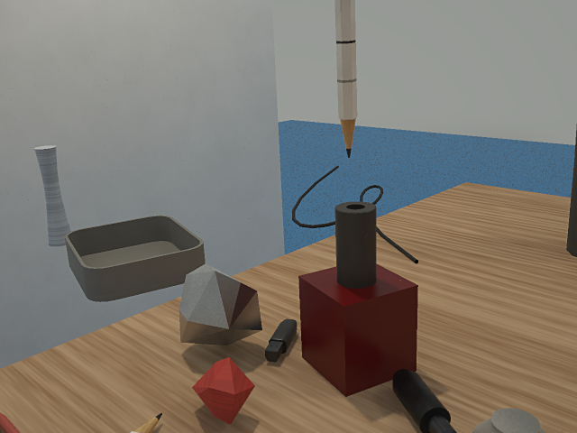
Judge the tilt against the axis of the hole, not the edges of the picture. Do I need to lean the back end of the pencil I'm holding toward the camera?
No.

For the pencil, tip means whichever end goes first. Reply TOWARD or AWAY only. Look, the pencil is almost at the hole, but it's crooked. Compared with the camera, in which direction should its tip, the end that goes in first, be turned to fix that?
TOWARD

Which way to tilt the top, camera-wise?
Away from the camera.

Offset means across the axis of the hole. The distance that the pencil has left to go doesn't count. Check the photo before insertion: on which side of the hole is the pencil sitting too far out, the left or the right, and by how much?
The left, 3.2 mm

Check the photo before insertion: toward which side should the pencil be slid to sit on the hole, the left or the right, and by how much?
The right, 3.2 mm
